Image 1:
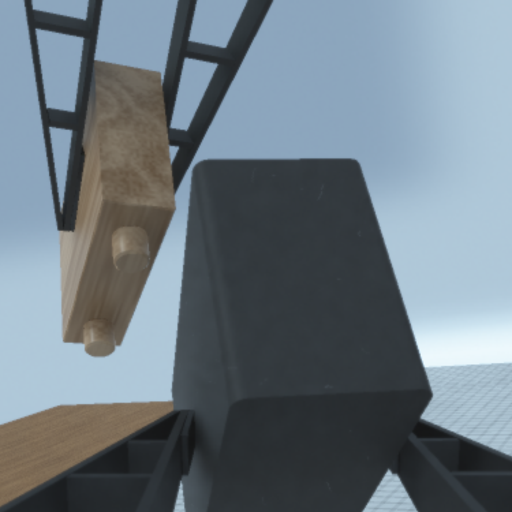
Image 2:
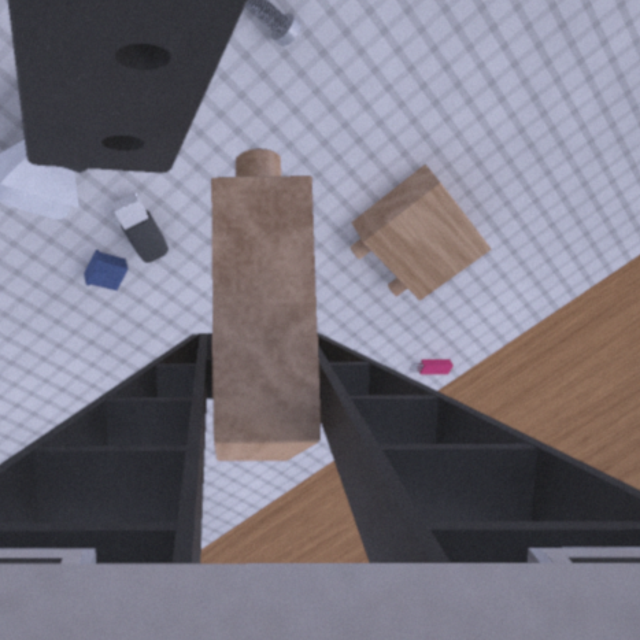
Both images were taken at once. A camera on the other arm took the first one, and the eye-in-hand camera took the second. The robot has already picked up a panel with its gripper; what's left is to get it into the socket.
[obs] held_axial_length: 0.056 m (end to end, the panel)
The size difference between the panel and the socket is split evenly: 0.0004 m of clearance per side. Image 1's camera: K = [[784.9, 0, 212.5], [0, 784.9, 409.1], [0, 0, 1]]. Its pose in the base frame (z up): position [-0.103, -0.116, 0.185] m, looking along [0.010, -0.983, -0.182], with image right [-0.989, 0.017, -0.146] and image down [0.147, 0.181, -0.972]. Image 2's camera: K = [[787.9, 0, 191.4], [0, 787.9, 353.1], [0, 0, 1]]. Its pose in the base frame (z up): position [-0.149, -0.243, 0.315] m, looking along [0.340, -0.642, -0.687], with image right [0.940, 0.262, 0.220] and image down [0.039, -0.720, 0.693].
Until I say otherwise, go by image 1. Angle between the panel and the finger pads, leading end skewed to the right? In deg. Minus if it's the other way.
0.0
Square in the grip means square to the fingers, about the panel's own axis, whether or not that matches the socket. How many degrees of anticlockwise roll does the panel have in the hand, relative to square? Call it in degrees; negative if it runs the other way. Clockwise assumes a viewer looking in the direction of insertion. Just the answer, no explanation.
0.0
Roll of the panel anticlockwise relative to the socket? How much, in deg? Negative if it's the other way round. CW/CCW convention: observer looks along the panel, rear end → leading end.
11.7
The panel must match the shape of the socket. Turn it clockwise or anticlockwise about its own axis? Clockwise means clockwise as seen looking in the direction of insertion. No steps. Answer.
clockwise
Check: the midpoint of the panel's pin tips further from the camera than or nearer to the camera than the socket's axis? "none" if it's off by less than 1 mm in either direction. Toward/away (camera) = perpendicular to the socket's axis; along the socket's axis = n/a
further
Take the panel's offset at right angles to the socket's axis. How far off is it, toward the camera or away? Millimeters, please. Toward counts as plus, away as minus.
-12.6 mm
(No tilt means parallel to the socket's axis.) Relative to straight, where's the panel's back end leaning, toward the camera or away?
It's leaning toward the camera.
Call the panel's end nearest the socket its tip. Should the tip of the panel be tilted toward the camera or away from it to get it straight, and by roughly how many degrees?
Toward the camera, 5.4°
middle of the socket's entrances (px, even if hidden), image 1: (232, 301)
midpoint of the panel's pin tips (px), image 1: (114, 310)
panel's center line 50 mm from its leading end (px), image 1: (105, 167)
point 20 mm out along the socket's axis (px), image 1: (222, 241)
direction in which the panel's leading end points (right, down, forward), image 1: [0.11, 0.89, -0.43]
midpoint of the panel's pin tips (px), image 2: (253, 197)
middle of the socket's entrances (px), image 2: (131, 106)
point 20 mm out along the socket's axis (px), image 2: (130, 207)
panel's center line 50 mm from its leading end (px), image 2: (257, 426)
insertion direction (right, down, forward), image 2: [0.01, -1.00, 0.09]
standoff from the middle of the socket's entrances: 11.8 mm
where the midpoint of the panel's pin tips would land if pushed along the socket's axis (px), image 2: (253, 145)
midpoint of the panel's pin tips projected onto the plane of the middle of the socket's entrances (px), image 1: (117, 346)
